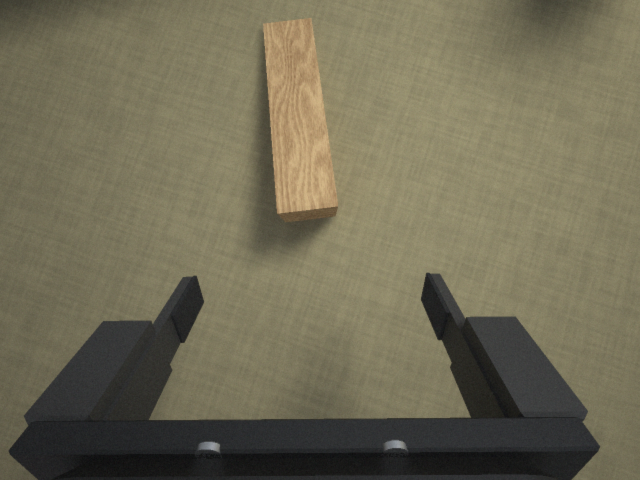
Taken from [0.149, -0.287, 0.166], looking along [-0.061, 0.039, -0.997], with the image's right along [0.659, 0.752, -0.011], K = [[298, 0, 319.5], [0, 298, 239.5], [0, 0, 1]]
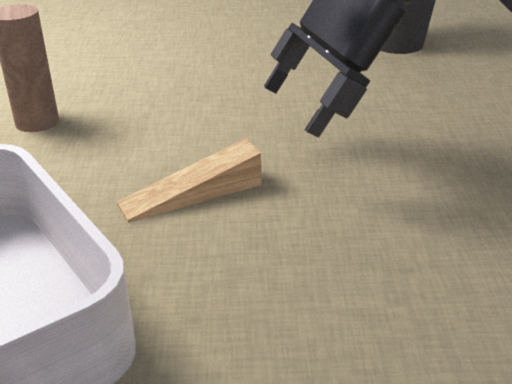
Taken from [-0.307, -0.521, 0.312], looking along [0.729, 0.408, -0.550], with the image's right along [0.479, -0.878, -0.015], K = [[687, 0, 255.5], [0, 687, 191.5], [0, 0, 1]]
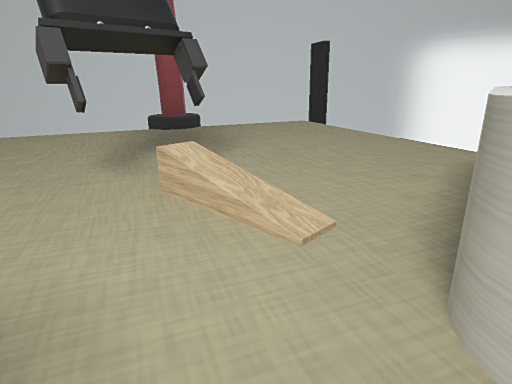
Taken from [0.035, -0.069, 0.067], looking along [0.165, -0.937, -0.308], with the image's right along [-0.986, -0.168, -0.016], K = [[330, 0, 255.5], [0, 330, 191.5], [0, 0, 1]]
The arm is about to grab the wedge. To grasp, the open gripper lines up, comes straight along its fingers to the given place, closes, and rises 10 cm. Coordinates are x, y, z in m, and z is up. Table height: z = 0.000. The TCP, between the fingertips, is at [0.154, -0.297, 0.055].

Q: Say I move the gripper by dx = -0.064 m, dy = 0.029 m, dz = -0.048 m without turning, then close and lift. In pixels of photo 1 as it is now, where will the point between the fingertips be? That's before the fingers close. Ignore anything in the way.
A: [277, 156]

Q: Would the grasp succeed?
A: Yes
